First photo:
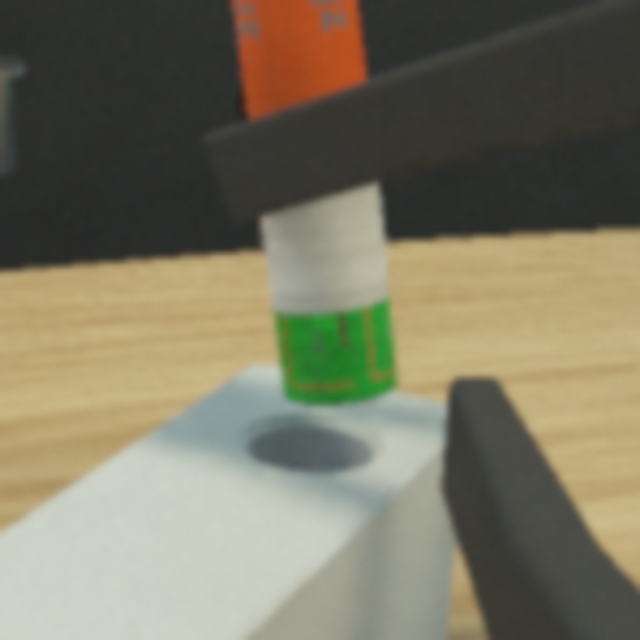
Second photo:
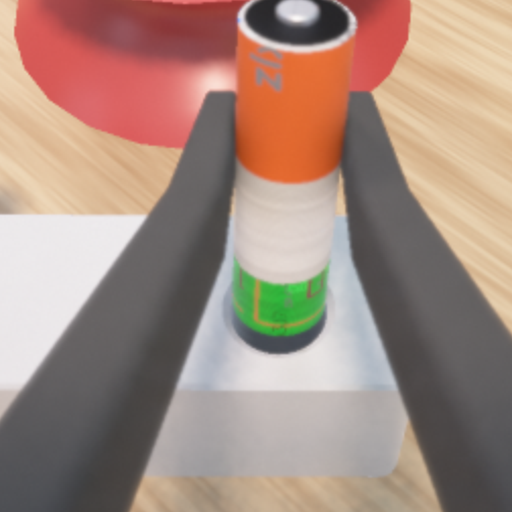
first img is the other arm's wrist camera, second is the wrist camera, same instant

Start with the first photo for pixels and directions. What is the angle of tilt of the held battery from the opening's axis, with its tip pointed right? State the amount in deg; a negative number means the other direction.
9
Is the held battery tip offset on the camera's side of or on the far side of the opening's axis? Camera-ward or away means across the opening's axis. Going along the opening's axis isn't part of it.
camera's side
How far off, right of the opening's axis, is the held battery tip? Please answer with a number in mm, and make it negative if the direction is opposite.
3
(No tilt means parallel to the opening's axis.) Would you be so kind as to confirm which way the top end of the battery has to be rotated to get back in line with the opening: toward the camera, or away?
Toward
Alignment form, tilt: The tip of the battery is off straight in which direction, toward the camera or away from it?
The tip is off straight by 7° toward the camera.
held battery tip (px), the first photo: (341, 391)
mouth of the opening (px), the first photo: (311, 441)
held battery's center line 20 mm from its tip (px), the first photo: (323, 230)
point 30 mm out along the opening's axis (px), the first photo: (322, 209)
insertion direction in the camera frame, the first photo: [-0.02, 0.89, 0.45]
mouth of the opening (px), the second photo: (278, 307)
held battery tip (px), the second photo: (278, 302)
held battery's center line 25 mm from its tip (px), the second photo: (286, 177)
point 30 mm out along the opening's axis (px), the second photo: (278, 194)
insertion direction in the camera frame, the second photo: [0.00, 0.64, 0.77]
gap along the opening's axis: 8 mm
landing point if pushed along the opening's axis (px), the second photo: (279, 326)
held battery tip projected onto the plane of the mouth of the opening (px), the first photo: (337, 448)
